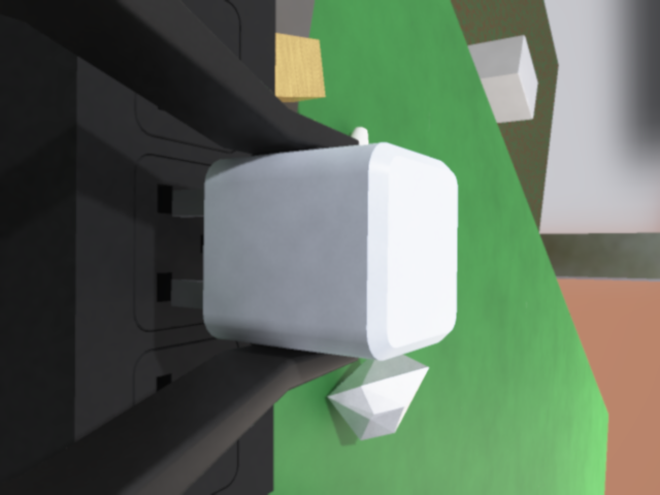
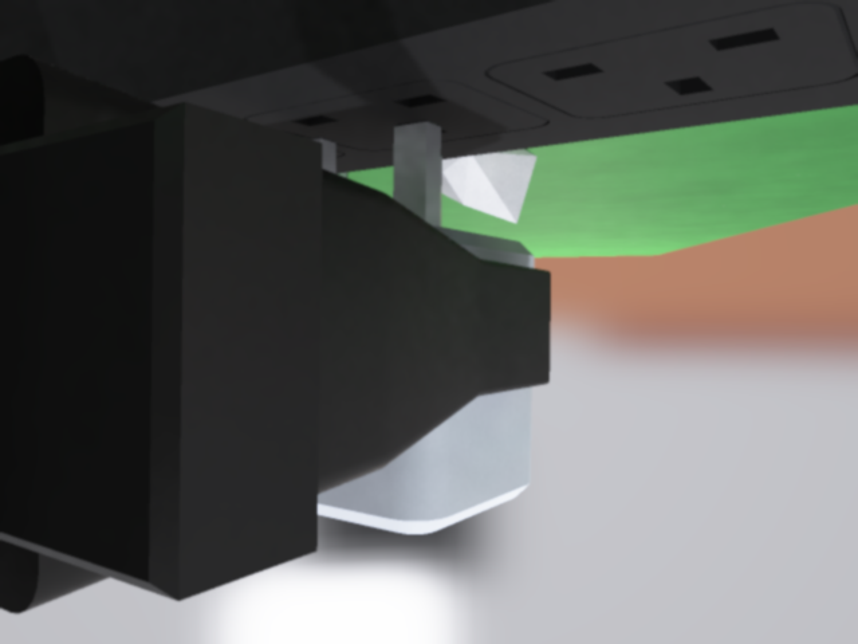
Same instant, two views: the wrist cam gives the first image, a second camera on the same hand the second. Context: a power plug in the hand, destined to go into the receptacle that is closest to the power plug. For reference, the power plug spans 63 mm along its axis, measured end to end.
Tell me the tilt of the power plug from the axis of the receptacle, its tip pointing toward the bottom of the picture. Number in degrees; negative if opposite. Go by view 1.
0

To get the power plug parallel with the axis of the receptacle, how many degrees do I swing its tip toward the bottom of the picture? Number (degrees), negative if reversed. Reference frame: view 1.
0

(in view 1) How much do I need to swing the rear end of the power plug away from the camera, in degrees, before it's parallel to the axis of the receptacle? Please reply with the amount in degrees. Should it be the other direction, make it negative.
2

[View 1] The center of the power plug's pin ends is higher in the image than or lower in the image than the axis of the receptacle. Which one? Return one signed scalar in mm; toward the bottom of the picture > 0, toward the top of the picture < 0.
1

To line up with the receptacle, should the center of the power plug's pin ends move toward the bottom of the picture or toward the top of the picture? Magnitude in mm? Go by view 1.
Up, 1 mm

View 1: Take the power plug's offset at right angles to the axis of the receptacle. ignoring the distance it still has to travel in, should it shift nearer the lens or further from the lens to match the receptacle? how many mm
nearer the lens, 1 mm

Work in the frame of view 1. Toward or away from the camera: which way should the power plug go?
Toward the camera

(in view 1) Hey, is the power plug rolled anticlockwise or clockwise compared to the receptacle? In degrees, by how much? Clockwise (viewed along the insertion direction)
0 deg

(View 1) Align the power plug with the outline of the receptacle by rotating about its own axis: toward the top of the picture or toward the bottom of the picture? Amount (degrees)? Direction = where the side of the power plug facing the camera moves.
0 deg

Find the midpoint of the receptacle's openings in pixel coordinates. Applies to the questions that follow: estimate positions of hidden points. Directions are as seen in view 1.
(192,243)

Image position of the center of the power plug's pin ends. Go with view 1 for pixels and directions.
(204,248)

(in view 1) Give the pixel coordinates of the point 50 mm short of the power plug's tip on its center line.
(370,250)

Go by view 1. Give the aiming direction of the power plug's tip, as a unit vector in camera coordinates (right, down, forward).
[-0.83, -0.01, 0.55]

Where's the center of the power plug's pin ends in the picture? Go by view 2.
(397,143)

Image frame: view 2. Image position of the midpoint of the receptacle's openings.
(399,122)

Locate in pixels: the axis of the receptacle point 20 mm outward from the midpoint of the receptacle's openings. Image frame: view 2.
(400,236)

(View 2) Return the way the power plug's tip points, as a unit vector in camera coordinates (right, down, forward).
[0.01, -1.00, -0.01]

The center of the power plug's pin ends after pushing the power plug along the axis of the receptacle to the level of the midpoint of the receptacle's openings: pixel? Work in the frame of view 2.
(397,124)

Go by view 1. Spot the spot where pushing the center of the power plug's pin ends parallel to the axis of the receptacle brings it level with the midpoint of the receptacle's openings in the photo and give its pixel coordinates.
(195,248)

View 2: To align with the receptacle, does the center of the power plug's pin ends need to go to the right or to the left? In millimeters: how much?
0 mm

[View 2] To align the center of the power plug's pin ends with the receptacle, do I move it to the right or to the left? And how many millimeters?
0 mm
